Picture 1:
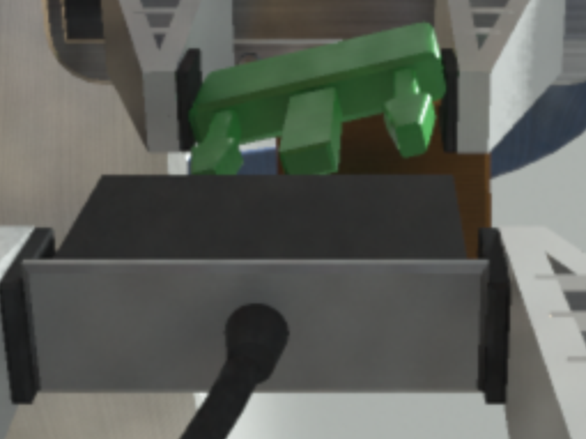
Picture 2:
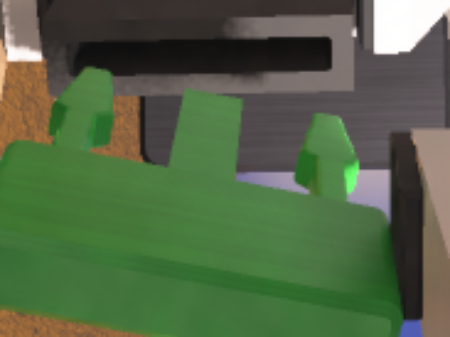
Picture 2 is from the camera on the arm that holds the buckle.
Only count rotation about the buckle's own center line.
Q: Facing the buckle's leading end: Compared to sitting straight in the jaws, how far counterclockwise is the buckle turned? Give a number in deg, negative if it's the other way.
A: 13

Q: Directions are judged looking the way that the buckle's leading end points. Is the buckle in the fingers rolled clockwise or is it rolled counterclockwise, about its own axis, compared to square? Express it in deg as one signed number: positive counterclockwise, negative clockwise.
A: -13
